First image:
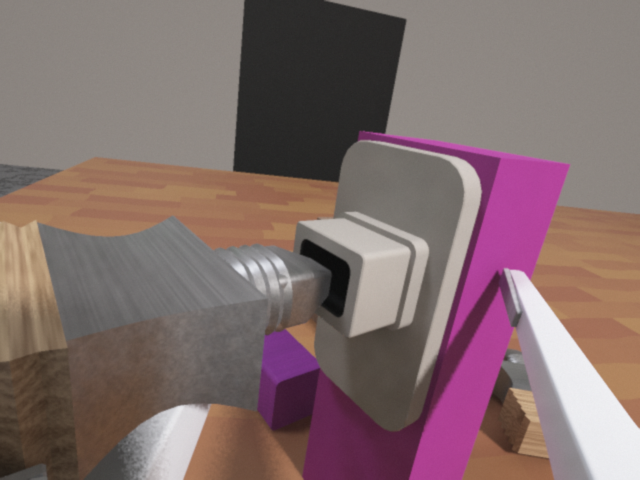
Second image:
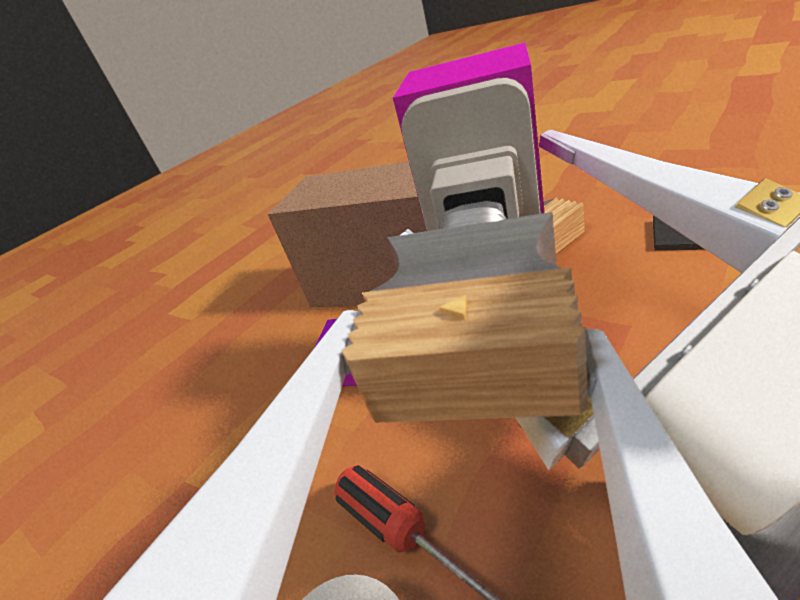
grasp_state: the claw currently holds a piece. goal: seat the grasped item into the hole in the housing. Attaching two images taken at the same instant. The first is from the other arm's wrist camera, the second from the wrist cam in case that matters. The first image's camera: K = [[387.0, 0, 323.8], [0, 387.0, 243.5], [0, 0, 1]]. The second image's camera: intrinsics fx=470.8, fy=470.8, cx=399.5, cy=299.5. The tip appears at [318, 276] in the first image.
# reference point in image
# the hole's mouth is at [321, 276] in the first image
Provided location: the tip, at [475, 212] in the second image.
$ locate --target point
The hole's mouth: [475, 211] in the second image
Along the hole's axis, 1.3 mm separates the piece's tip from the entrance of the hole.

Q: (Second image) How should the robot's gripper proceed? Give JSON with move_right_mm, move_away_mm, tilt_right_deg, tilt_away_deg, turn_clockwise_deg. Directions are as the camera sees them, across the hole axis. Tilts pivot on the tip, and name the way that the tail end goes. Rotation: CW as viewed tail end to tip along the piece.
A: {"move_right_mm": -0.1, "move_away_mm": 0.2, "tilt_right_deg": 0, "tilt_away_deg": 0, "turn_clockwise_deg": 0}

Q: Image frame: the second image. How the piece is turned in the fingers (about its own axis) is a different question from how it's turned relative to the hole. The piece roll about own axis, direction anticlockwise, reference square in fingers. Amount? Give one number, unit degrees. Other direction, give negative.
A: 13

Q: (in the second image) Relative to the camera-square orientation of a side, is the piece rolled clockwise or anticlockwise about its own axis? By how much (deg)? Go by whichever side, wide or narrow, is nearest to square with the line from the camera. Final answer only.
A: anticlockwise, 13°
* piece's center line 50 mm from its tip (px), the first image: [137, 311]
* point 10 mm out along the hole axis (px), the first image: [293, 281]
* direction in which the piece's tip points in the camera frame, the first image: [0.78, -0.10, 0.61]
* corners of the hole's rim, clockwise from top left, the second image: [443, 197], [502, 187], [507, 225], [451, 233]
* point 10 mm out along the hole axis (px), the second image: [474, 223]
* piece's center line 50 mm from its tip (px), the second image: [470, 286]
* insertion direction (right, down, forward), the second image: [0.16, -0.60, 0.78]
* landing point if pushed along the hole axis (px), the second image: [475, 211]
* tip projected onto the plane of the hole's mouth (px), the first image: [321, 276]
